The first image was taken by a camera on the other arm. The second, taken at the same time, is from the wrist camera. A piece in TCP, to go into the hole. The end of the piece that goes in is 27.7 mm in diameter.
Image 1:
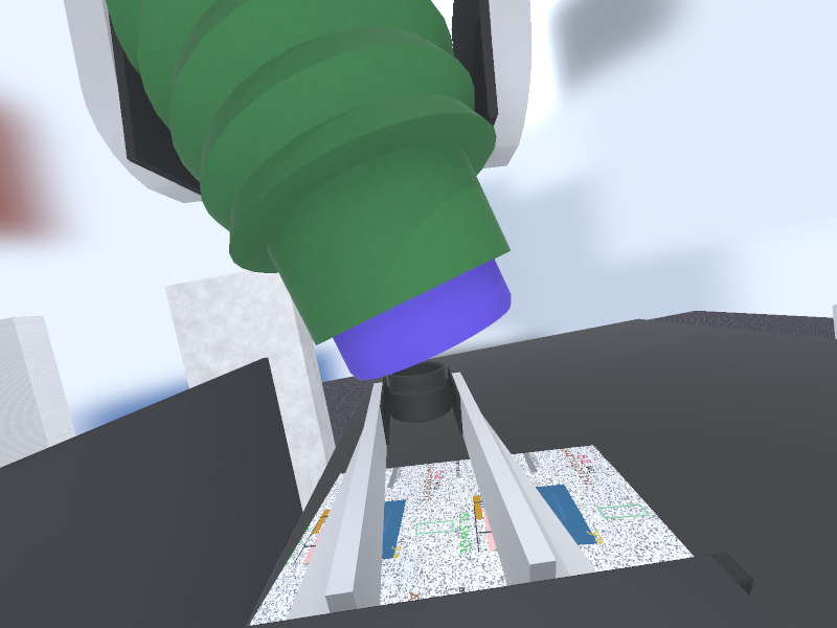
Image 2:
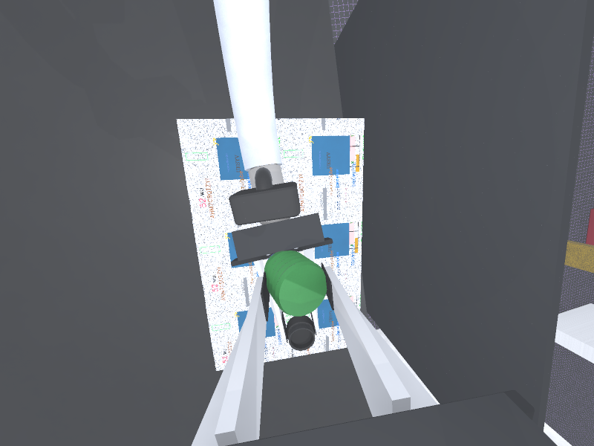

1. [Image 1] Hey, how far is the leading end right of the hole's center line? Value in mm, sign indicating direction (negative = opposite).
5.1
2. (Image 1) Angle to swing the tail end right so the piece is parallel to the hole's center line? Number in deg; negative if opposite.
19
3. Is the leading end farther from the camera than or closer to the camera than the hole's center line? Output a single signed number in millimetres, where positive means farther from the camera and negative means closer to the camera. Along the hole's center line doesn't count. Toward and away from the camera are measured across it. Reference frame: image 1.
-117.0
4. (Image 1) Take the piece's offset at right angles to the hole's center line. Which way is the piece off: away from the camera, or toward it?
toward
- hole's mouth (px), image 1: (416, 368)
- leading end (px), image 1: (432, 338)
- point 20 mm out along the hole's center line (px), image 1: (411, 333)
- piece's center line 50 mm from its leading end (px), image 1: (290, 45)
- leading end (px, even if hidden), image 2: (279, 265)
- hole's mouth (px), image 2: (301, 339)
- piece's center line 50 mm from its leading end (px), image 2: (302, 288)
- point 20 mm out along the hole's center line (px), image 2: (304, 353)
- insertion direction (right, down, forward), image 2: [-0.10, -0.23, 0.97]
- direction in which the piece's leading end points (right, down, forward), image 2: [-0.42, -0.15, 0.90]
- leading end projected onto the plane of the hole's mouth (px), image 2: (278, 253)
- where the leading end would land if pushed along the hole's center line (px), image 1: (455, 528)
